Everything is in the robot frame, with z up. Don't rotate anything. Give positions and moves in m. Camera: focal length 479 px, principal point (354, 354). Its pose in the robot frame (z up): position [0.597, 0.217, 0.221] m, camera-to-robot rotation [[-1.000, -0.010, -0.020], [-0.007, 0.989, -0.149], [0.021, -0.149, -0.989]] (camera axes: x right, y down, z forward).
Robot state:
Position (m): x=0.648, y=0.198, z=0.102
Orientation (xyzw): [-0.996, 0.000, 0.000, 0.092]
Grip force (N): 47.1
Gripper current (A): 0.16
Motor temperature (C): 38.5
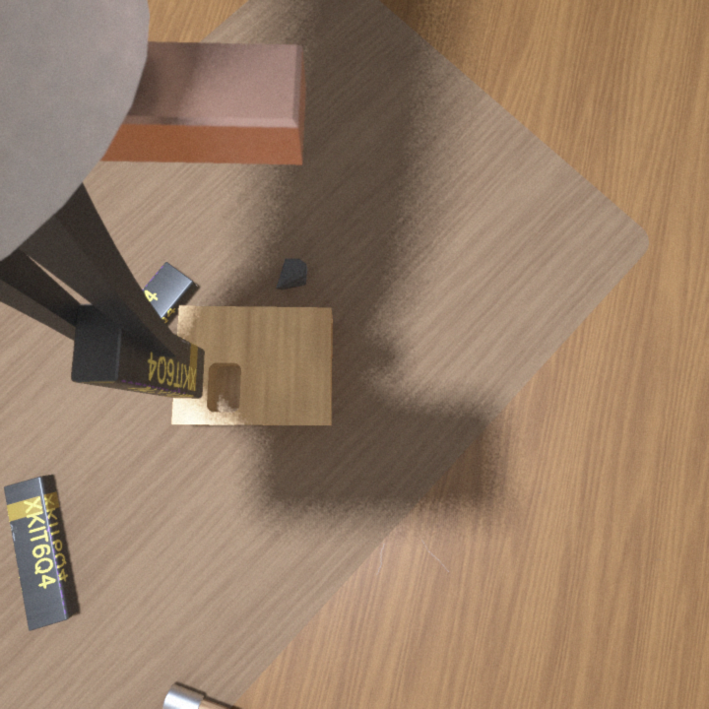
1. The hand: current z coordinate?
0.102 m

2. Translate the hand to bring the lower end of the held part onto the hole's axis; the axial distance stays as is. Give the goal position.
x=0.647, y=0.199, z=0.102

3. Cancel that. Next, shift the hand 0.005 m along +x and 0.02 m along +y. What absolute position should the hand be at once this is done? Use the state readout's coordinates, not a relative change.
x=0.653, y=0.218, z=0.102
